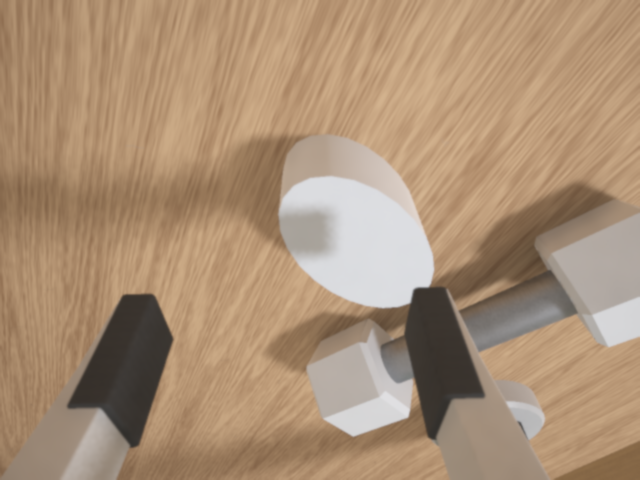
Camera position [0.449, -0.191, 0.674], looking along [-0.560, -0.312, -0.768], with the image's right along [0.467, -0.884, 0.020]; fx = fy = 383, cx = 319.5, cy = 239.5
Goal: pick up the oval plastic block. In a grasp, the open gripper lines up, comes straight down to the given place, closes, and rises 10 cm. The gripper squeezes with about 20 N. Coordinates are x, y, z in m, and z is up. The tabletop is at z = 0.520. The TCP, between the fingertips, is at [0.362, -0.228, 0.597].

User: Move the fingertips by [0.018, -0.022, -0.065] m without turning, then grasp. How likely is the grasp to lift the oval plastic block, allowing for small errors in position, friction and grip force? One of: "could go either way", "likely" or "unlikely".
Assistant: likely
